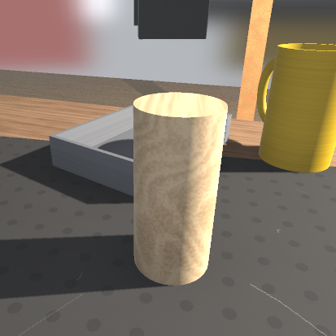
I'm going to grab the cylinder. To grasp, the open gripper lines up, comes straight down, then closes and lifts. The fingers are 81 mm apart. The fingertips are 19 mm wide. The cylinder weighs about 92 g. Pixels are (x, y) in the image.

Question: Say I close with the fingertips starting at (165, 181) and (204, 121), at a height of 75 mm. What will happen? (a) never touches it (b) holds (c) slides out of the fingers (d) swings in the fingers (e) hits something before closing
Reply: b
